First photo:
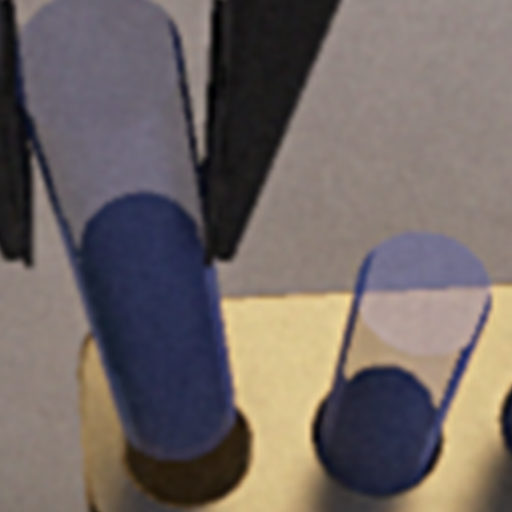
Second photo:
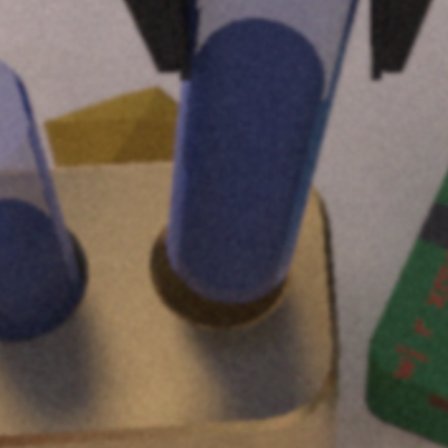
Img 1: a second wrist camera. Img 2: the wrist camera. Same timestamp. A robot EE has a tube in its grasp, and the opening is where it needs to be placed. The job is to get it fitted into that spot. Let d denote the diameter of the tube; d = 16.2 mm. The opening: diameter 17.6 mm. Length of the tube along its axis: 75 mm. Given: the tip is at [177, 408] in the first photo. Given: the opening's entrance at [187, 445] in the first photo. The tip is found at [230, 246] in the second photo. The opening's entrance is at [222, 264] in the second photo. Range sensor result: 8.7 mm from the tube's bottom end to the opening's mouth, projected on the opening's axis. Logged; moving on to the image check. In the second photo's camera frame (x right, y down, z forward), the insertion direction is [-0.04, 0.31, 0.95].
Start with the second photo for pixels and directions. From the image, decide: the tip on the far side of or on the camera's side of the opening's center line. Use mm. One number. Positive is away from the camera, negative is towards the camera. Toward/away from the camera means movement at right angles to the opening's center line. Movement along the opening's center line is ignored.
-1.8
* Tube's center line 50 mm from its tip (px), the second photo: [267, 35]
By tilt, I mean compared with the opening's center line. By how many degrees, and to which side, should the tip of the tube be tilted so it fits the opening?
7° to the right
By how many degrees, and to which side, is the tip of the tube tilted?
7° to the left
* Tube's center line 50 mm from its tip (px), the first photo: [130, 208]
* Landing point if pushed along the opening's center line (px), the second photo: [232, 276]
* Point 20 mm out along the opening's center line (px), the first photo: [190, 383]
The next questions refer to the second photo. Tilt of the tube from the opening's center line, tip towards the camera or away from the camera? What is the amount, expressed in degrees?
Away, 1°
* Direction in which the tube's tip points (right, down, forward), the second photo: [-0.16, 0.30, 0.94]
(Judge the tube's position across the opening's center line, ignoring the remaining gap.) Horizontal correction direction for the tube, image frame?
left
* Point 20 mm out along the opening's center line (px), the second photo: [214, 193]
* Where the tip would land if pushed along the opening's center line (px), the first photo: [176, 434]
